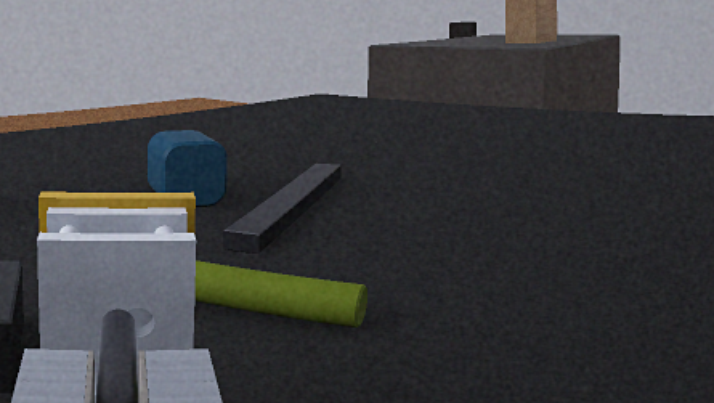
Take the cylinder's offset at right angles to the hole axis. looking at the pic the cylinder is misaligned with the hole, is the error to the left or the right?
to the left

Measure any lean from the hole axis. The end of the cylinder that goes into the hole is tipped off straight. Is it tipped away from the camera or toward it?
away

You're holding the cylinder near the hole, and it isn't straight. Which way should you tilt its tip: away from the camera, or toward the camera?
toward

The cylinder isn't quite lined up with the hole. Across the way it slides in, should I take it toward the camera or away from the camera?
away

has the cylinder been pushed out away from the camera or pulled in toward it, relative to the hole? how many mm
pulled in toward the camera, 5.2 mm

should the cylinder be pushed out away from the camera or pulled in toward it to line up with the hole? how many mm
pushed out away from the camera, 5.2 mm
